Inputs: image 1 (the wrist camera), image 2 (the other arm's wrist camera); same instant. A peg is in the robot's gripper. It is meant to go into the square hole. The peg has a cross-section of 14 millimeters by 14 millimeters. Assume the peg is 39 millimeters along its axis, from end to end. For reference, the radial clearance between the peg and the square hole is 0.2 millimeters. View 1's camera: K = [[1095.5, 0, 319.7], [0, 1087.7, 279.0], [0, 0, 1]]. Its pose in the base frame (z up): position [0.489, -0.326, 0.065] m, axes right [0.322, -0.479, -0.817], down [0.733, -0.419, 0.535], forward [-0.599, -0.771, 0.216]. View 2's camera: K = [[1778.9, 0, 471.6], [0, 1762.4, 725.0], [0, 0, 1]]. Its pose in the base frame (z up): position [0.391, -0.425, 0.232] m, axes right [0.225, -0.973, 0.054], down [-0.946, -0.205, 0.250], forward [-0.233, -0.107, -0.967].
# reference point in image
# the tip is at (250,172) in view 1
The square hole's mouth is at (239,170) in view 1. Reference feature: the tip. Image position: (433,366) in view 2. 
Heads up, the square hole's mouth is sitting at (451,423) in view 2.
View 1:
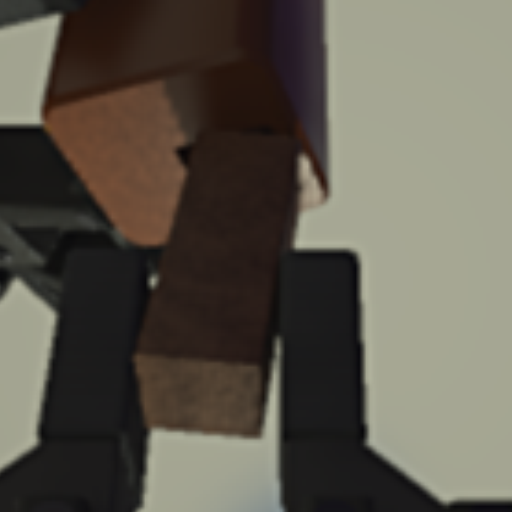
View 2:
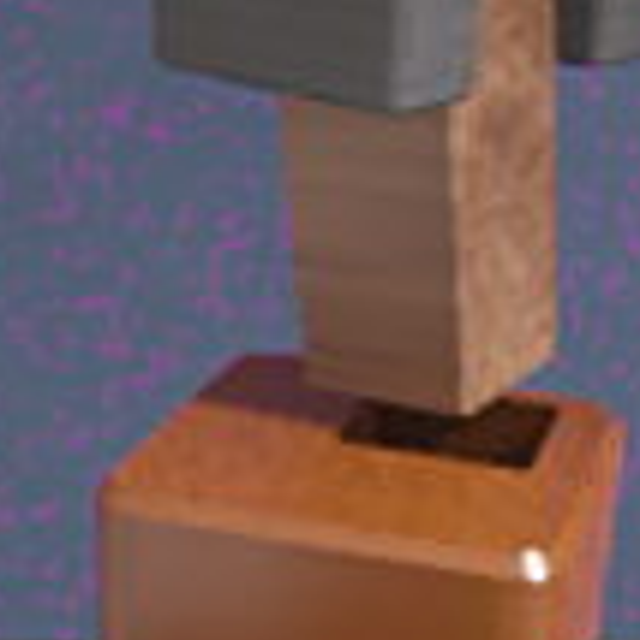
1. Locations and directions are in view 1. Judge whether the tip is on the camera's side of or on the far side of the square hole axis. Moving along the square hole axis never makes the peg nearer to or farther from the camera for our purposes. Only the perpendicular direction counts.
Camera's side
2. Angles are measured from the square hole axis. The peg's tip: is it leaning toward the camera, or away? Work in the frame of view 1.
away
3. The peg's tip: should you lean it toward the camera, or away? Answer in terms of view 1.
toward
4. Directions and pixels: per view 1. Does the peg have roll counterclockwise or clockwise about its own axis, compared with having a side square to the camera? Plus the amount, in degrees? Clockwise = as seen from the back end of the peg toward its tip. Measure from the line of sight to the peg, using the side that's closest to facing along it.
Counterclockwise, 11°
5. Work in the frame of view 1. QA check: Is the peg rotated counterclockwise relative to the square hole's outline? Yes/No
No
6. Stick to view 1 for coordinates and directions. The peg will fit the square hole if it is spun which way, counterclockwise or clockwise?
counterclockwise
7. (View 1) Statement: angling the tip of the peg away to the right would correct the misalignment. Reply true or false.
false
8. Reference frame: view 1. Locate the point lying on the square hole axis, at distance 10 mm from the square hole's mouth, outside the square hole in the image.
(237,223)
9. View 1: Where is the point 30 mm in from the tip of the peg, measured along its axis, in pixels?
(213,338)
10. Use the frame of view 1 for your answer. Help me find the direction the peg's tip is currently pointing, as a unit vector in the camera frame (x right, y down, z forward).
[0.10, -0.73, 0.68]
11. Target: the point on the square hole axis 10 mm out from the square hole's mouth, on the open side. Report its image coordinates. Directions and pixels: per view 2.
(463,290)
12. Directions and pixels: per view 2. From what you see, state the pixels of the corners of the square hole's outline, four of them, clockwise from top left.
(381,378), (563,406), (530,472), (330,440)
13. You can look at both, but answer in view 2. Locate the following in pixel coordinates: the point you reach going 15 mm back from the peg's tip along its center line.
(422,164)
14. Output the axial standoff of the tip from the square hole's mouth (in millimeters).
3.2 mm
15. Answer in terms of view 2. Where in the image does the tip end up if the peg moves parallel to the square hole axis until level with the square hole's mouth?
(430,407)
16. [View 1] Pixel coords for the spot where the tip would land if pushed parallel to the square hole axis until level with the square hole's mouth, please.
(250,156)
